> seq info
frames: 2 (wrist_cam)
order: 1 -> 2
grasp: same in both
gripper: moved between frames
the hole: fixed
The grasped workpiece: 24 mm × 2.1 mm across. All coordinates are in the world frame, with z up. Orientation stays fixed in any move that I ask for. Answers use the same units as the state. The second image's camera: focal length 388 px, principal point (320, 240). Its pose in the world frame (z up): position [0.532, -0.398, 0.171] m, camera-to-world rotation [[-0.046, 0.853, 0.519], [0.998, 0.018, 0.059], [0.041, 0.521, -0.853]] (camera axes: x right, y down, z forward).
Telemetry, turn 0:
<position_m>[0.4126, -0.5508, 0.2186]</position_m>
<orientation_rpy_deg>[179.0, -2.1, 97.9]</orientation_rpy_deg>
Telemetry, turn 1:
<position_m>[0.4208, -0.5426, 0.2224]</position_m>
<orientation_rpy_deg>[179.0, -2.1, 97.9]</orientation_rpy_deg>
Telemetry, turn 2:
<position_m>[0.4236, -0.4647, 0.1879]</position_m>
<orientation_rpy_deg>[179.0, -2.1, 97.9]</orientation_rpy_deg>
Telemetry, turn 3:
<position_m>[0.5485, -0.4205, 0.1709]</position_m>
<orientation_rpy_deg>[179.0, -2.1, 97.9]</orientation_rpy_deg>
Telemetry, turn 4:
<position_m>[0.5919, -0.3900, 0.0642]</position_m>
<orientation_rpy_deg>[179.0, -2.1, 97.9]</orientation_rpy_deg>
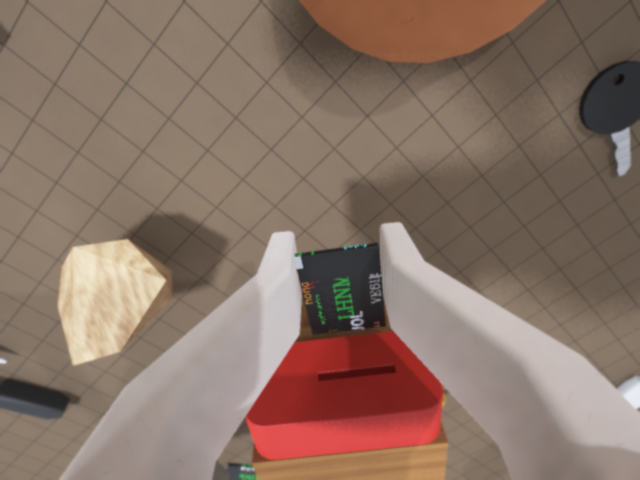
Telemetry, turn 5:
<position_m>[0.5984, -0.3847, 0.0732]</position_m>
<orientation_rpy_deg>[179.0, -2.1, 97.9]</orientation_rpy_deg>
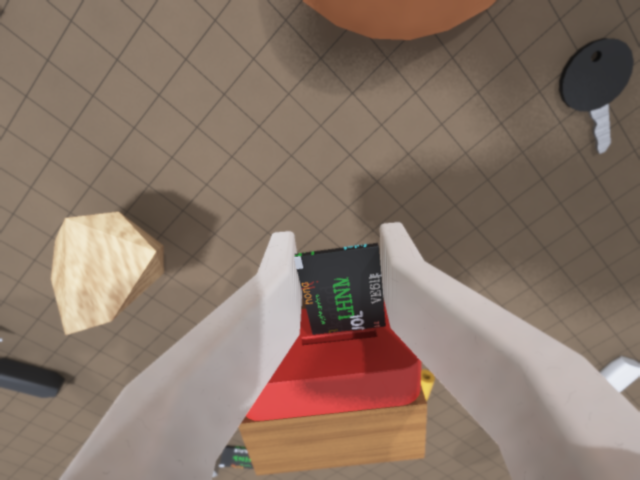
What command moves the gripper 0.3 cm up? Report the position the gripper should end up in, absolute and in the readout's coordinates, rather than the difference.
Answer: [0.5984, -0.3847, 0.0762]
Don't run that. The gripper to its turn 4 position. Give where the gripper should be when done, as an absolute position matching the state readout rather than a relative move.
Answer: [0.5919, -0.3900, 0.0642]
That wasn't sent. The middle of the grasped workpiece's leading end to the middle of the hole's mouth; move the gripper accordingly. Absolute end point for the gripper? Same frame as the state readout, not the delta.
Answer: [0.6029, -0.3876, 0.0725]
